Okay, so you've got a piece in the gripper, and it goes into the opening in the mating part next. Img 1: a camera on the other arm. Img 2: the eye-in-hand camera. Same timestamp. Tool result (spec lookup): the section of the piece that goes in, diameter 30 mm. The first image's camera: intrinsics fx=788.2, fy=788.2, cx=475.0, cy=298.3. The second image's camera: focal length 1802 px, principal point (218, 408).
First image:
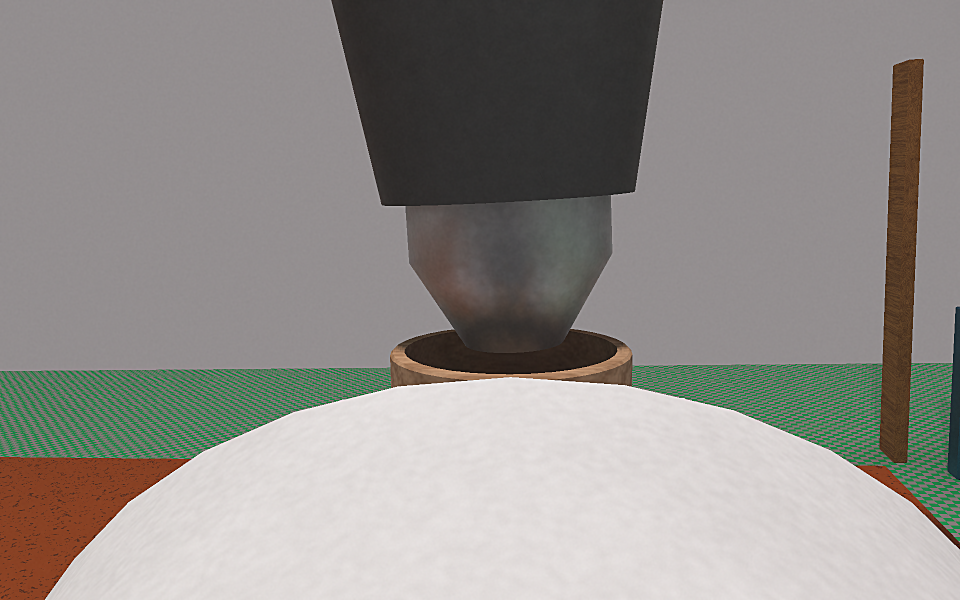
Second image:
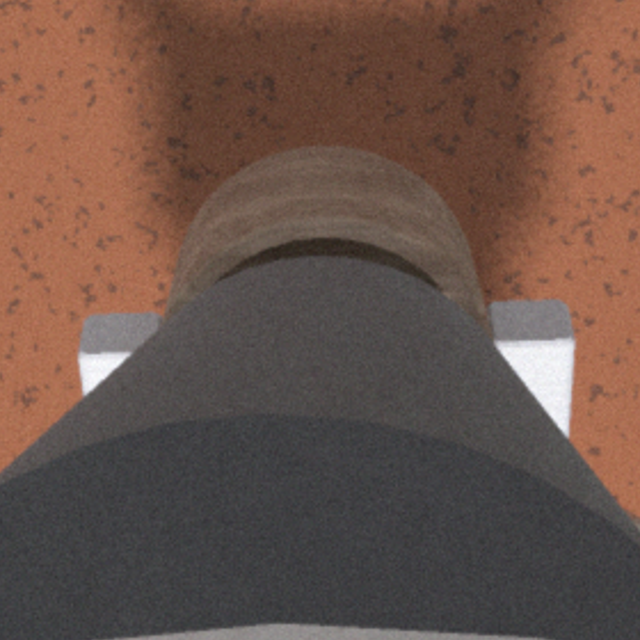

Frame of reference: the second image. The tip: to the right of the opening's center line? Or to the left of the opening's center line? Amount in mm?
Right, 0.6 mm
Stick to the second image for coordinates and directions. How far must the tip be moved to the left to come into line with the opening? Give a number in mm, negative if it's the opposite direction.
+0.6
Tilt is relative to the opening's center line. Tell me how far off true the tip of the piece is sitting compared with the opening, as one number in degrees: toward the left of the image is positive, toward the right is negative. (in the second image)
-2°
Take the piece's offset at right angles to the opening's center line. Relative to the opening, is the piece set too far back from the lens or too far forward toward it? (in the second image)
Too far forward toward the lens, 2.2 mm.
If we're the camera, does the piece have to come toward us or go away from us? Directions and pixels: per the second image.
away from us
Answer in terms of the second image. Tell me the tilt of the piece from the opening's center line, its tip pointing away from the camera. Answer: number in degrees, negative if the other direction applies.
0
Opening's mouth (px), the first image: (510, 347)
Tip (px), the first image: (514, 341)
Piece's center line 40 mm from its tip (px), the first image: (501, 68)
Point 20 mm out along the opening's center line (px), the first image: (508, 212)
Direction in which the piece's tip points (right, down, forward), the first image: [0.05, 0.99, 0.15]
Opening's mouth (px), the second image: (324, 383)
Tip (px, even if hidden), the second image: (329, 365)
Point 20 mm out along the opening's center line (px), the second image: (325, 461)
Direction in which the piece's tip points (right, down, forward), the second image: [0.09, -0.38, 0.92]
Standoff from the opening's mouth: 0.4 mm
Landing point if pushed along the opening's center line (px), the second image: (329, 363)
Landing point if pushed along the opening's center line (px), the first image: (514, 344)
